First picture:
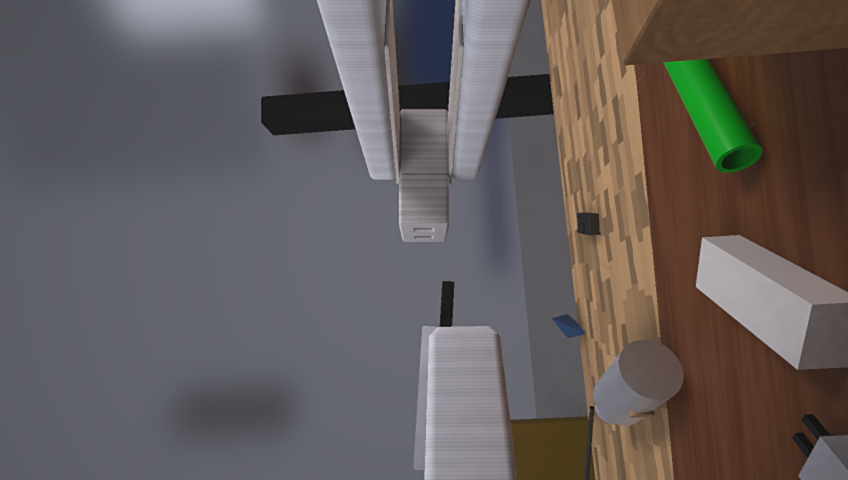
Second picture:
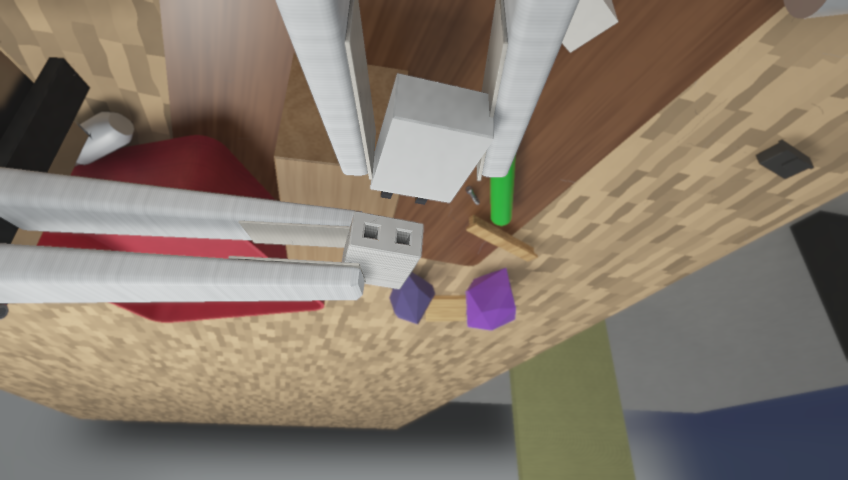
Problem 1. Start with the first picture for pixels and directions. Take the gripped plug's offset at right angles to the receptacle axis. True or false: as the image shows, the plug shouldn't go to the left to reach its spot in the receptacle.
False
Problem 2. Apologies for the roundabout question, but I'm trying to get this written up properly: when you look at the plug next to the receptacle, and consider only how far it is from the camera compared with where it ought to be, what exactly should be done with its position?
Move it closer to the camera
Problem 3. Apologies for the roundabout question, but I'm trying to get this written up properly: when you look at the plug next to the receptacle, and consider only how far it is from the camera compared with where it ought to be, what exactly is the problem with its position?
It's too far from the camera
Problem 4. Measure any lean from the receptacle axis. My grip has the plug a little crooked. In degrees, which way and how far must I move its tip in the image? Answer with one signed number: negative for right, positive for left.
4°
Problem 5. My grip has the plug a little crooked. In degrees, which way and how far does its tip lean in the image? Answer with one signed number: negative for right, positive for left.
-4°
